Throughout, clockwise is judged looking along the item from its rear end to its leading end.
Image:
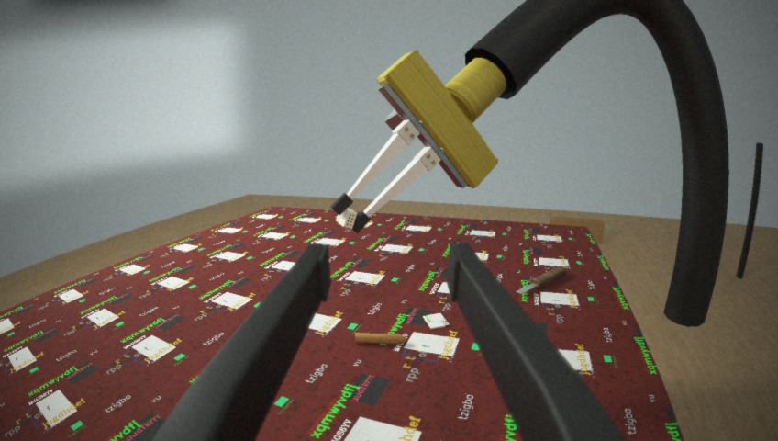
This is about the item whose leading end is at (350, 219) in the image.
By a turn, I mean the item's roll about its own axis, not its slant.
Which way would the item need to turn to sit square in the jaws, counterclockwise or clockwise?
Counterclockwise
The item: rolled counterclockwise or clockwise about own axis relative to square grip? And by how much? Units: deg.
Clockwise, 28 degrees
